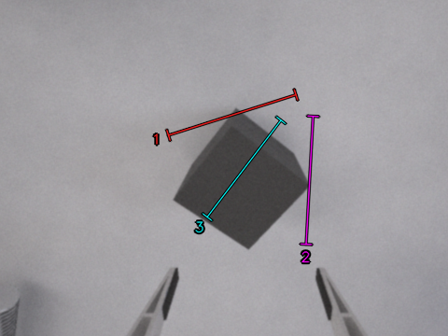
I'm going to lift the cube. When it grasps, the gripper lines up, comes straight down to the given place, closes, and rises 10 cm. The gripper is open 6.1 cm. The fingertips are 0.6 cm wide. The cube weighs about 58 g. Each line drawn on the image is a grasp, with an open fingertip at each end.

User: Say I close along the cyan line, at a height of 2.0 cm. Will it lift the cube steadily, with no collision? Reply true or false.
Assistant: true
